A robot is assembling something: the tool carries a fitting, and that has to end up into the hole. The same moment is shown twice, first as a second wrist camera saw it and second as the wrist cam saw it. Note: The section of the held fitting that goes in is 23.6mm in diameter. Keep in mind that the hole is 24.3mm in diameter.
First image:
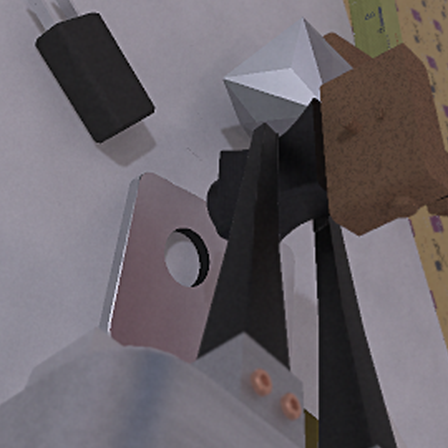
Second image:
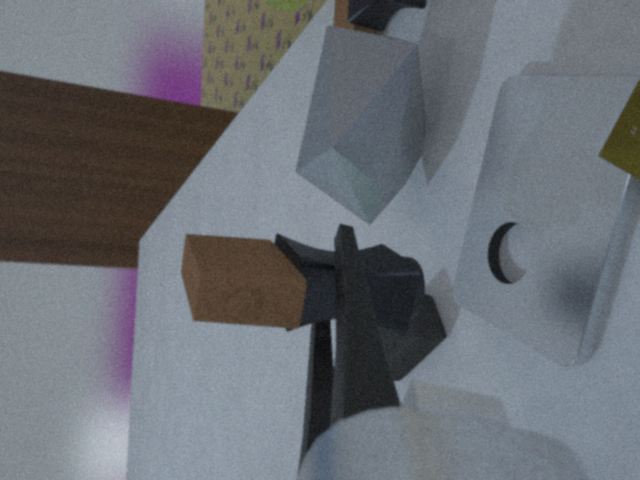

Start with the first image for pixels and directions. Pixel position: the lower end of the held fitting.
(229, 210)
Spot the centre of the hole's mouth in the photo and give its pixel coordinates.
(187, 257)
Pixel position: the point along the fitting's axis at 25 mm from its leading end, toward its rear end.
(282, 184)
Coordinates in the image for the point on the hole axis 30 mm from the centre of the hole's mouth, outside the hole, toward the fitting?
(241, 238)
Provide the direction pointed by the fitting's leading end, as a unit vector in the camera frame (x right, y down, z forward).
[-0.75, 0.42, 0.51]
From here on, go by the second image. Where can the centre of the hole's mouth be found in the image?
(508, 252)
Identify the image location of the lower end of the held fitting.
(409, 288)
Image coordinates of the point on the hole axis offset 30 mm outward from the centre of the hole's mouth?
(445, 247)
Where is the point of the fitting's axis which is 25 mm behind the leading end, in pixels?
(346, 284)
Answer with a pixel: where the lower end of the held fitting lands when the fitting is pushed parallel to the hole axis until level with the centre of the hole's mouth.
(496, 293)
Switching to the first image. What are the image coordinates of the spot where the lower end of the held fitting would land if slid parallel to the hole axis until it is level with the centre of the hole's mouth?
(155, 239)
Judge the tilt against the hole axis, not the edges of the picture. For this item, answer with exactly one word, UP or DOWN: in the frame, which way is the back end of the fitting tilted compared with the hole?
UP
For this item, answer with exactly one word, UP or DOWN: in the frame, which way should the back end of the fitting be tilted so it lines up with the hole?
DOWN
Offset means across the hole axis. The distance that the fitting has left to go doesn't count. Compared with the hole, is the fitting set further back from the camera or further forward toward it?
Further forward
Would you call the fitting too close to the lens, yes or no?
Yes
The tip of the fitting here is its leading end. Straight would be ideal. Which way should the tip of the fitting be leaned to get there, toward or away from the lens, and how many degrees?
Away from the lens, 2°
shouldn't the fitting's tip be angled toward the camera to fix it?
no
